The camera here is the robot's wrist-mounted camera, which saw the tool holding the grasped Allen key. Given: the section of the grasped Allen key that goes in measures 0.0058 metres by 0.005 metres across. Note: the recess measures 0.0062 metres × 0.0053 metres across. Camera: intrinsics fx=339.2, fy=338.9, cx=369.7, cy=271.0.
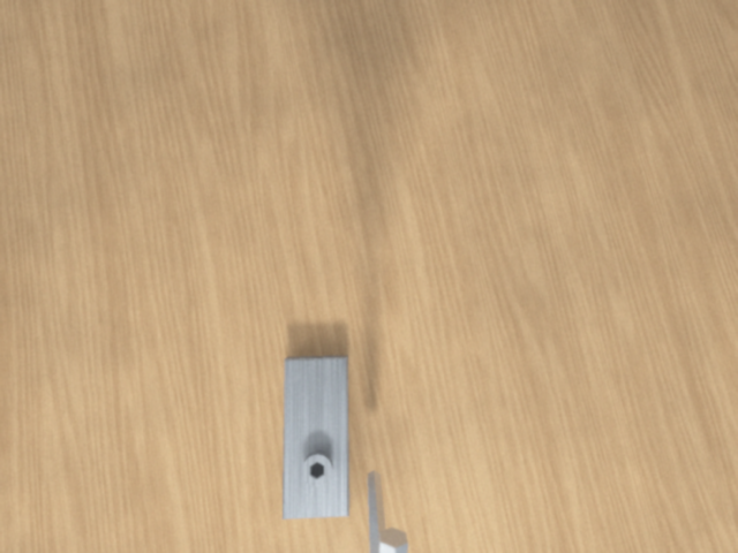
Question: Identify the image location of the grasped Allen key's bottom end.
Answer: (373, 477)
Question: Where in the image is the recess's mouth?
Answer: (317, 470)
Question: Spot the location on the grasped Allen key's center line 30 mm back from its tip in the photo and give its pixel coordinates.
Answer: (377, 526)
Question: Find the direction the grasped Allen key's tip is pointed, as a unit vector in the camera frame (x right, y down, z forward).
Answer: [-0.02, 0.09, 1.00]
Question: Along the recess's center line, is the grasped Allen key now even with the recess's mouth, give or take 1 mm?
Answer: Yes
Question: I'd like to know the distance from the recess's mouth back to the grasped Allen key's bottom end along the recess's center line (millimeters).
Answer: 0.2 mm
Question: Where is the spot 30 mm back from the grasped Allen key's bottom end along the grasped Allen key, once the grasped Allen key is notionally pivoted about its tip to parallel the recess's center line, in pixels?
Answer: (378, 522)
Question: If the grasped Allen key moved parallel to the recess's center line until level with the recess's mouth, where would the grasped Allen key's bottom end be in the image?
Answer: (373, 476)
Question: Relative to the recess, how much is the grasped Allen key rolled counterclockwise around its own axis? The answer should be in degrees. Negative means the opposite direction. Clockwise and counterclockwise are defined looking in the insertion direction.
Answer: -3
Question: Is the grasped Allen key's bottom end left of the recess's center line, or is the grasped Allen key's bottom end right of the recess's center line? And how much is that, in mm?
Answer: Right, 22.6 mm
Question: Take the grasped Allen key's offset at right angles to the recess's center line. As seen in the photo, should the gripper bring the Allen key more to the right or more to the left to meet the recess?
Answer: It should bring it more to the left.
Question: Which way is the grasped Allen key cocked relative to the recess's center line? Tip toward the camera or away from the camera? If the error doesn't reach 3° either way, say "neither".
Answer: neither
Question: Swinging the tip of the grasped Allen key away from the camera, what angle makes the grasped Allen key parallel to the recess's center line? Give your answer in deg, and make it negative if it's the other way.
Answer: 2
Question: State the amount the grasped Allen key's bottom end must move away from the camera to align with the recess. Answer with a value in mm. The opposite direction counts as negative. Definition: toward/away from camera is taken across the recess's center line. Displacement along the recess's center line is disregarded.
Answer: -1.3
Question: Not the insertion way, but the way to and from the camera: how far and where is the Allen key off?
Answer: 1.3 mm too far from the camera
